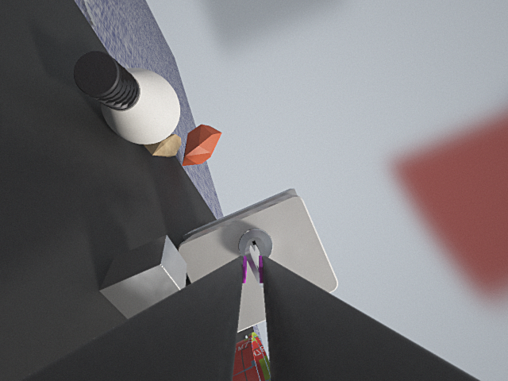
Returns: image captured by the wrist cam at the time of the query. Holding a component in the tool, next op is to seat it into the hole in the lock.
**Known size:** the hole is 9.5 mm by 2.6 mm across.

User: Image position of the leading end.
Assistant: (257, 249)

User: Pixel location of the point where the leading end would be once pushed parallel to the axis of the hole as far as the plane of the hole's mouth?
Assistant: (256, 244)

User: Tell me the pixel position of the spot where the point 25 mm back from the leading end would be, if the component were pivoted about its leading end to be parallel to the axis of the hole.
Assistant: (257, 258)

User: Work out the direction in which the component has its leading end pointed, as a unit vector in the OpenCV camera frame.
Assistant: [0.03, 0.01, 1.00]

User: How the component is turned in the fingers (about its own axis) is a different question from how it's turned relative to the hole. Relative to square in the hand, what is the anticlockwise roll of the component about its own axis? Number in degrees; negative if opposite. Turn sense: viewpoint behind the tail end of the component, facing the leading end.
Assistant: 26

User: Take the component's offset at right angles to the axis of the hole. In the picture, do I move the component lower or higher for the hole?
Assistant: Move it lower in the picture.

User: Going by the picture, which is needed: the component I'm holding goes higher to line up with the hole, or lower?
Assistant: lower

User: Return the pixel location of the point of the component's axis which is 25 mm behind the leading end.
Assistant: (256, 258)

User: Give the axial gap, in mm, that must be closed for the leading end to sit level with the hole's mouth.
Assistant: Hard to tell from nearly end-on: about 5 to 28 mm. A side view would help.

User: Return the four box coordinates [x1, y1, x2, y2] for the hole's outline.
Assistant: [251, 240, 259, 252]

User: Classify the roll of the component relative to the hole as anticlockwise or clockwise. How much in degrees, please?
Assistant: 2 degrees anticlockwise

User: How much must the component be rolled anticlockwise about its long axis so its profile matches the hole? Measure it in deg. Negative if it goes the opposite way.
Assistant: -2

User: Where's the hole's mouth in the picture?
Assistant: (255, 246)

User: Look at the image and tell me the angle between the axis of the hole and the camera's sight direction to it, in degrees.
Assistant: 12
